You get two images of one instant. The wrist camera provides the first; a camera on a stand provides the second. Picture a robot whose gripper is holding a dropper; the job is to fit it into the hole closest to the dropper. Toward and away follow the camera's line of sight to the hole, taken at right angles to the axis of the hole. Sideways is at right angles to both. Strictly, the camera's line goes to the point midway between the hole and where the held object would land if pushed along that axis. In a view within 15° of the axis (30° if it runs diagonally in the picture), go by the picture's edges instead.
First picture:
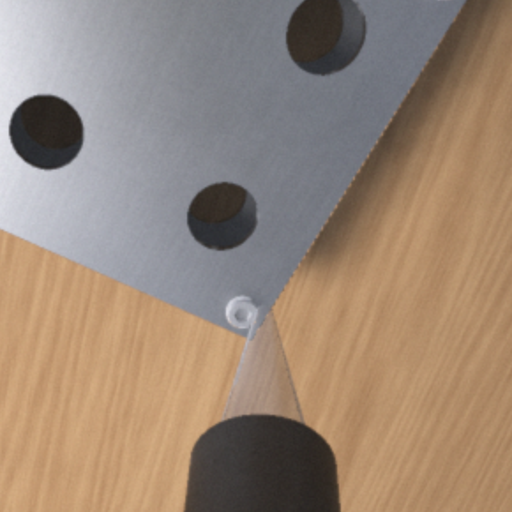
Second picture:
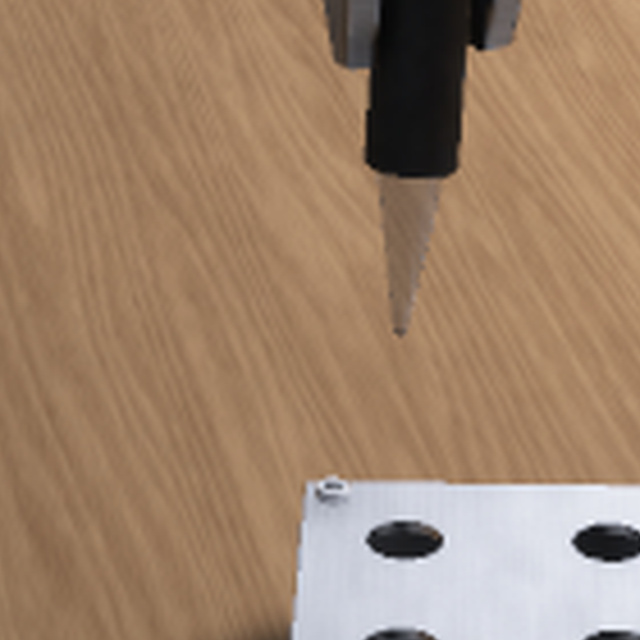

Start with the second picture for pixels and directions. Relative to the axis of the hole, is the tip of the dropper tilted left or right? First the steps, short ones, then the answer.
Tip at [399, 333]
50 mm back along its center line: [419, 45]
If it were straight, that would be at [401, 62]
The difference has a component of 17.4 px right
At about 6.08 px/mm, that's 17.4 / 6.08 = 2.9 mm
Its rear end leans asin(2.9 / 50) = 3° that way, so its tip points left
Final answer: left
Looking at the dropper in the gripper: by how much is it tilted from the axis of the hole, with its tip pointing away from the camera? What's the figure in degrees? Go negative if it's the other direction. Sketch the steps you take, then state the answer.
If it were straight, the dropper would be seen about 63° from end-on
It's seen about 76° from end-on
Its rear end leans 76 - 63 = 13° farther from the camera, so its tip points closer to the camera
Final answer: -13
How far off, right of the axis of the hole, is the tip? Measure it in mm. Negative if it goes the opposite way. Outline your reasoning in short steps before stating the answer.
Tip at [399, 333], hole at [405, 540]
Gap along the axis ≈ 41.9 mm
Pushed straight in, it lands at [398, 543]
Its miss has a component of 7.3 px left
Scale that way ≈ 5.67 px/mm
Offset = 7.3 / 5.67 = 1.3 mm
Final answer: -1.3
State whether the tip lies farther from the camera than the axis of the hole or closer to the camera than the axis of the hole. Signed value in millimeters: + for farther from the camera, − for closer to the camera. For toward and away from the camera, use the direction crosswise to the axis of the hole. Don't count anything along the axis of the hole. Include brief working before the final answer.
The second picture: tip at [399, 333], hole at [405, 540]
The first picture: tip at [264, 311], hole at [222, 217]
Let g be the gap along the axis, d the offset away from the second picture's camera, and s the offset to the right in the second picture
s ≈ -1.3 mm
In the second picture it looks 35.6 mm out along the axis: 0.86 g + 0.51 d = 35.6
In the first picture it looks 1.7 mm across the axis (right is positive): -0.7 d - 0.71 s = 1.7
Solving: g = 42.1 mm, d = -1.1 mm
Final answer: -1.1
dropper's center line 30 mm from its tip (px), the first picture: [262, 469]
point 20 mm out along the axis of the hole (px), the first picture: [234, 256]
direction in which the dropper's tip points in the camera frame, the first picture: [0.14, -0.60, 0.79]
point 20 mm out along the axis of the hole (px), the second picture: [406, 441]
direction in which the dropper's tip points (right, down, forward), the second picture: [-0.11, 0.96, 0.27]
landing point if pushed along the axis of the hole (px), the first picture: [231, 214]
